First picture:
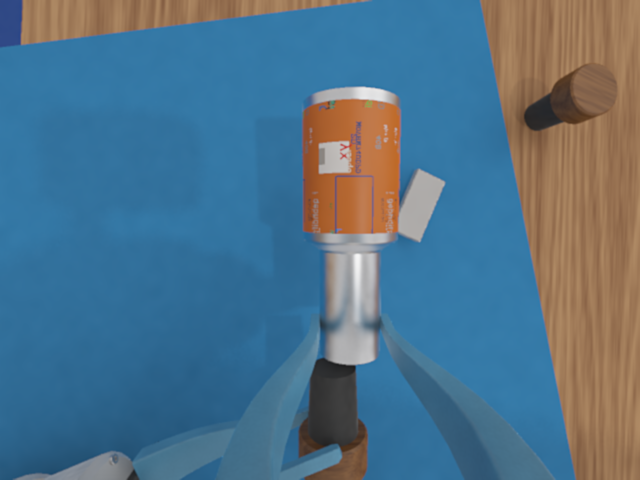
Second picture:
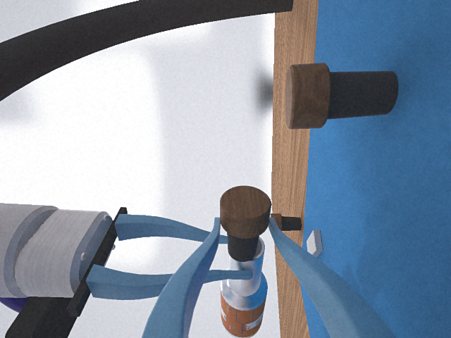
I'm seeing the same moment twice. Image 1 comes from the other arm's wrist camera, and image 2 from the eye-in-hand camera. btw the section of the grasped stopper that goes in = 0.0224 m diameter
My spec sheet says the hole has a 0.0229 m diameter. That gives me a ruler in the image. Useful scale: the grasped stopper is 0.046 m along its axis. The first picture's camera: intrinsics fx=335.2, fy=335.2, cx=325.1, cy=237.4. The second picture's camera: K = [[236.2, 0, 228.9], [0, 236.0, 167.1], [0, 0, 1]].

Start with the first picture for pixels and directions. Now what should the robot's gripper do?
Shift the grasped stopper 7.3 mm right and 4.8 mm away from the camera. Then guide it straight in.
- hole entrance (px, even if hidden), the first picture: (349, 351)
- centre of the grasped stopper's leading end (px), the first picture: (333, 366)
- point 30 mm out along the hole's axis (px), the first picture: (349, 414)
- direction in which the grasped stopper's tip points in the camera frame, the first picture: [0.00, -1.00, -0.10]
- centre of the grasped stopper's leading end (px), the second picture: (241, 249)
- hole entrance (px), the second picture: (246, 245)
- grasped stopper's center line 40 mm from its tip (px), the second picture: (245, 208)
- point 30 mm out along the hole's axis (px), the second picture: (249, 216)
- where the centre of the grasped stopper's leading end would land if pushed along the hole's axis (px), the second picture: (241, 253)
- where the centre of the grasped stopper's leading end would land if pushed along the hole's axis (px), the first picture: (333, 355)
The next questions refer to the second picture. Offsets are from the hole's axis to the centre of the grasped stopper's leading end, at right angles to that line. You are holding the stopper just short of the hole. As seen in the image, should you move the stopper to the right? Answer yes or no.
Yes
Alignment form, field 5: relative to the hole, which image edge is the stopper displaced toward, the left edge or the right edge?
Left edge
